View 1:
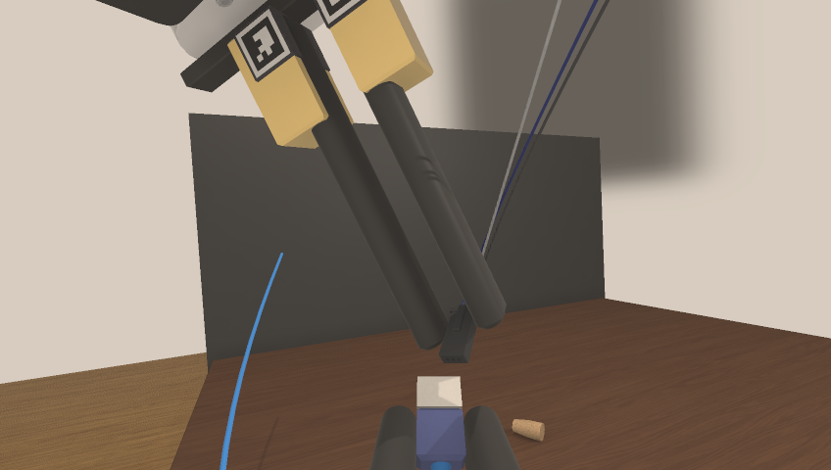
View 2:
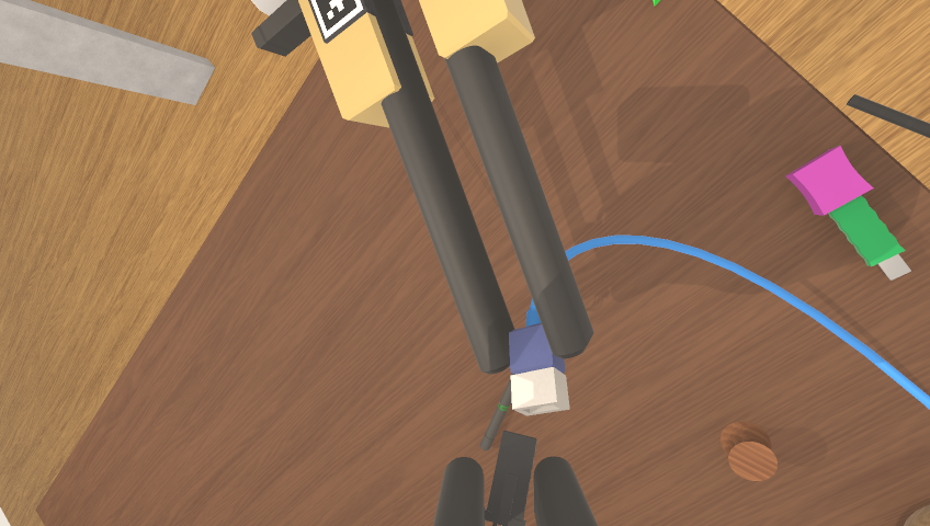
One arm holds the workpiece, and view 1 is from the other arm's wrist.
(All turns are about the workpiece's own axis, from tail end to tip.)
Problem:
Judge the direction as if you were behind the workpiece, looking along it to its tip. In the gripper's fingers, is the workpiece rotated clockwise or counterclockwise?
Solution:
Counterclockwise
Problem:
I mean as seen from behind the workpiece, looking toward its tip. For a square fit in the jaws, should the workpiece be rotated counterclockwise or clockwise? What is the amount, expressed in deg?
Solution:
Clockwise, 7.0 degrees
